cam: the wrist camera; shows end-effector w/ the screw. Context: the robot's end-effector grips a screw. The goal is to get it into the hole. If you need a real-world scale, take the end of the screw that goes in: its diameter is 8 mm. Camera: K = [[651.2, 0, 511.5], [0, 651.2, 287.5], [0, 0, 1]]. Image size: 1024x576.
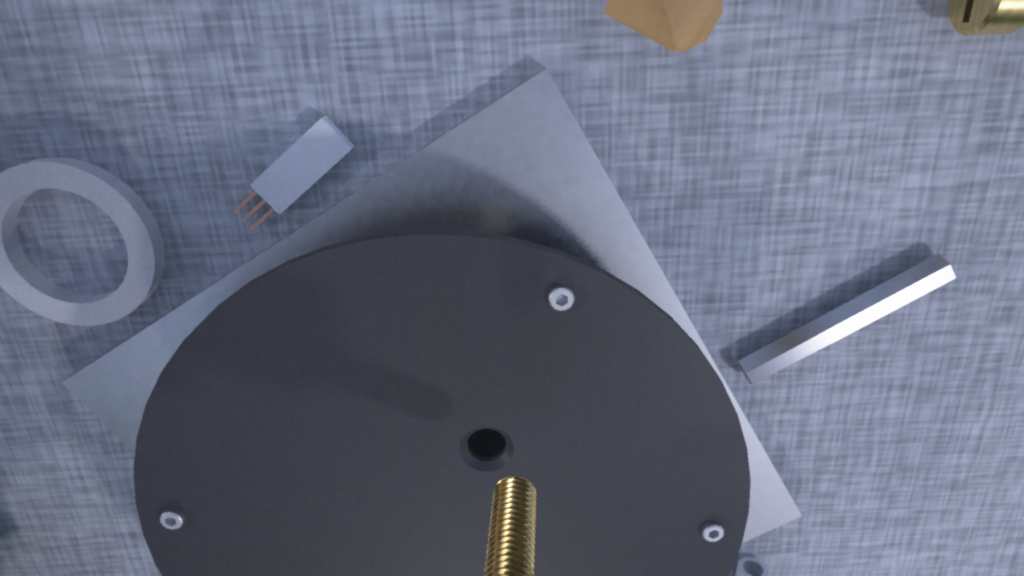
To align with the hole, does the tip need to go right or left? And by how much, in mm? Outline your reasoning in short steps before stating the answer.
Tip at [515, 491], hole at [486, 449]
Gap along the axis ≈ 16.9 mm
Pushed straight in, it lands at [513, 436]
Its miss has a component of 26.8 px right
Scale that way ≈ 4.77 px/mm
Offset = 26.8 / 4.77 = 5.6 mm
=> 5.6 mm left

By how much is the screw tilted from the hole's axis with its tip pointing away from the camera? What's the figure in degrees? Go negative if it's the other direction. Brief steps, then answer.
Tip at [515, 491]
10 mm back along its center line: [512, 531]
If it were straight, that would be at [516, 530]
The difference has a component of 0.9 px farther from the camera
At about 4.56 px/mm, that's 0.9 / 4.56 = 0.2 mm
Its back end leans asin(0.2 / 10) = 1° that way, so its tip points closer to the camera
=> -1

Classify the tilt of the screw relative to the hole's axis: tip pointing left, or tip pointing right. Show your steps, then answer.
Tip at [515, 491]
10 mm back along its center line: [512, 531]
If it were straight, that would be at [516, 530]
The difference has a component of 4.2 px left
At about 5.85 px/mm, that's 4.2 / 5.85 = 0.7 mm
Its back end leans asin(0.7 / 10) = 4° that way, so its tip points right
=> right

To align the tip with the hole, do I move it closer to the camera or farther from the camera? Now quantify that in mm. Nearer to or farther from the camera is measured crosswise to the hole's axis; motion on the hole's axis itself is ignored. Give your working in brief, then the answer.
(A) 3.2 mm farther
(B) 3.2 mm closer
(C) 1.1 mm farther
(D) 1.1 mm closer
Tip at [515, 491], hole at [486, 449]
Gap along the axis ≈ 16.9 mm
Pushed straight in, it lands at [513, 436]
Its miss has a component of 12.6 px closer to the camera
Scale that way ≈ 3.96 px/mm
Offset = 12.6 / 3.96 = 3.2 mm
=> A
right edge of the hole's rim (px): [506, 449]
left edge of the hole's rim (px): [466, 449]
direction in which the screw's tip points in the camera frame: [0.05, -0.40, 0.91]
